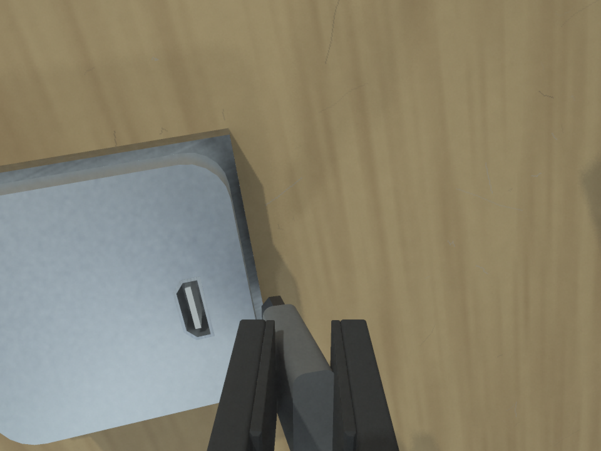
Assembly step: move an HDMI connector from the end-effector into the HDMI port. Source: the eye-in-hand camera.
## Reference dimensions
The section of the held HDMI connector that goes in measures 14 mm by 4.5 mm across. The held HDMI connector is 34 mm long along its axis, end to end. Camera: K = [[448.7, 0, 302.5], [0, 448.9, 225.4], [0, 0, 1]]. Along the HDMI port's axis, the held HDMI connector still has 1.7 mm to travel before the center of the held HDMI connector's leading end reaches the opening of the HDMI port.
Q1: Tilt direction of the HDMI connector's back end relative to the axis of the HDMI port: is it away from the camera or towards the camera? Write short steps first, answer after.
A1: Tip at (271, 323)
30 mm back along its center line: (307, 405)
If it were straight, that would be at (290, 417)
The difference has a component of 8.4 px towards the camera
At about 4.47 px/mm, that's 8.4 / 4.47 = 1.9 mm
Its back end leans asin(1.9 / 30) = 4° that way, so its tip points away from the camera
Answer: Towards
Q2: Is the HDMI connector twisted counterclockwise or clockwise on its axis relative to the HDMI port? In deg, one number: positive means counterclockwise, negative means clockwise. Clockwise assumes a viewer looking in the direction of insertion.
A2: -8
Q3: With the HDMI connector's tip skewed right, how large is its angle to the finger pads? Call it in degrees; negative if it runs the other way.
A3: -16
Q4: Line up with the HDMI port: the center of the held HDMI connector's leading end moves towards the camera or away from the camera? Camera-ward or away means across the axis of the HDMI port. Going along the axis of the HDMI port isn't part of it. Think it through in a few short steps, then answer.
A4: Tip at (271, 323), HDMI port at (192, 310)
Gap along the axis ≈ 1.7 mm
Pushed straight in, it lands at (270, 319)
Its miss has a component of 16.4 px away from the camera
Scale that way ≈ 3.67 px/mm
Offset = 16.4 / 3.67 = 4.5 mm
Answer: Towards
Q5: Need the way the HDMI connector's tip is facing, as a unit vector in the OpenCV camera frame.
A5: [-0.28, -0.28, 0.92]
